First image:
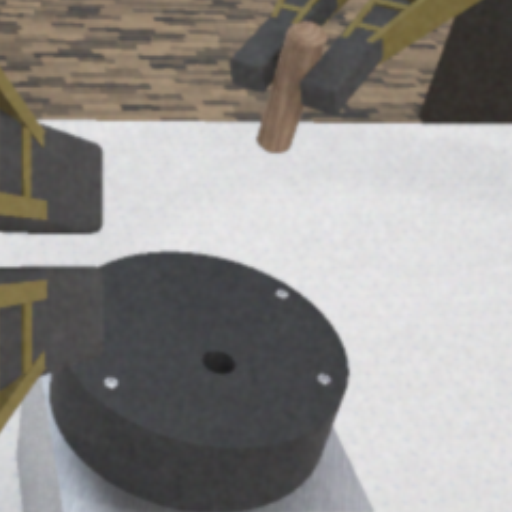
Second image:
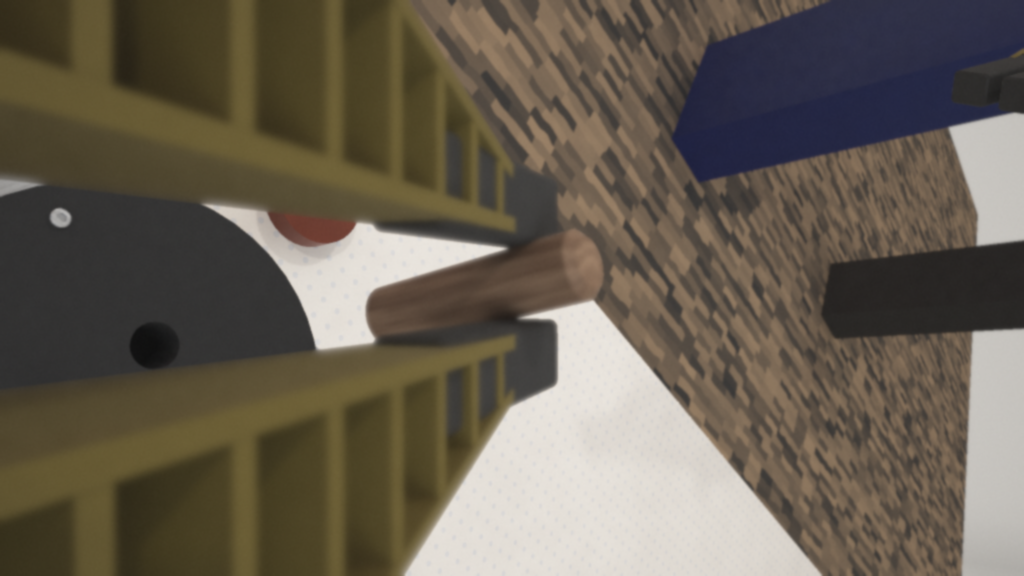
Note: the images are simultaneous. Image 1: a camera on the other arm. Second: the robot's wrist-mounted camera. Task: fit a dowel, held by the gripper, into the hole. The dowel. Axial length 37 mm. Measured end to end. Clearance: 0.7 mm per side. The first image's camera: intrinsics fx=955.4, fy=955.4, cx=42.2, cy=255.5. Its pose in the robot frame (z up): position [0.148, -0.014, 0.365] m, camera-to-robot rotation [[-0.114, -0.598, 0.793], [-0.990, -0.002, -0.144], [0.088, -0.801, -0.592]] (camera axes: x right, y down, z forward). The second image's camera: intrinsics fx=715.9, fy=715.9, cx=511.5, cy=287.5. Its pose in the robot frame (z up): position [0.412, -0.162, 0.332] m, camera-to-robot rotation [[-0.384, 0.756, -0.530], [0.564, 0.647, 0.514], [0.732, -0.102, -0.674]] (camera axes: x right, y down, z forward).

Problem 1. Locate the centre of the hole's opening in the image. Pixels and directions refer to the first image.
(218, 362)

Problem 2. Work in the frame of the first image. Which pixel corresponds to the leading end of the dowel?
(272, 145)

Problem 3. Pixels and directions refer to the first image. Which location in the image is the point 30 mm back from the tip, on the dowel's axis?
(301, 53)

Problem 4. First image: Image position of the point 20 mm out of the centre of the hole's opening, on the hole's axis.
(231, 315)

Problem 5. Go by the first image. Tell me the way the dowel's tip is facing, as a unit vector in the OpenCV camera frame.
[-0.06, 0.67, 0.74]

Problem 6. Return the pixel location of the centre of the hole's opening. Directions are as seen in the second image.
(155, 345)

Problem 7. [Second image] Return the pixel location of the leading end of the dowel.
(382, 318)

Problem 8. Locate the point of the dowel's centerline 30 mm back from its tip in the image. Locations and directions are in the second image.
(544, 275)

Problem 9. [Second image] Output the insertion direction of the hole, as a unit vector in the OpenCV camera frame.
[-0.73, 0.10, 0.67]

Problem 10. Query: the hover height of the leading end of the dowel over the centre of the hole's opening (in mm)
81.8 mm

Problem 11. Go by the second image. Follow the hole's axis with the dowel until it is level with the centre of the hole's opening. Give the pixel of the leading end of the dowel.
(167, 344)

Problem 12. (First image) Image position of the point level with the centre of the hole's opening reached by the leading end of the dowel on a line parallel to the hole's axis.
(214, 366)

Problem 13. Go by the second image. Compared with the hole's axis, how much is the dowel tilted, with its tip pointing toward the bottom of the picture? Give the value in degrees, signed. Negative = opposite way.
6.0

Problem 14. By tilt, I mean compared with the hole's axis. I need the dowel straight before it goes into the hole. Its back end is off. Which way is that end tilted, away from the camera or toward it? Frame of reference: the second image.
Away from the camera.

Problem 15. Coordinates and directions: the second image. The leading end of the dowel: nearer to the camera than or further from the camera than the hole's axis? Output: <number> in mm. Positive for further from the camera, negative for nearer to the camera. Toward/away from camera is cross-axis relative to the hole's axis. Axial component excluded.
2.9

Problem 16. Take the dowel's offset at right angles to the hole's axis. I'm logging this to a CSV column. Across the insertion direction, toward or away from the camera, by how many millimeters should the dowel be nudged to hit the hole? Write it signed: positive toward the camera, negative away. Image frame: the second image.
2.9

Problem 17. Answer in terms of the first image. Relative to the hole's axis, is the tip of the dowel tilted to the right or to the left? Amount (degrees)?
Left, 2.1 deg

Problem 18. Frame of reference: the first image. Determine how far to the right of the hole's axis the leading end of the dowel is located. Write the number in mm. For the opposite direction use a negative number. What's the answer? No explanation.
-1.1

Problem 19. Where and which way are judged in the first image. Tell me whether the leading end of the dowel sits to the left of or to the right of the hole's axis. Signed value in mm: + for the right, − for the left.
-1.1
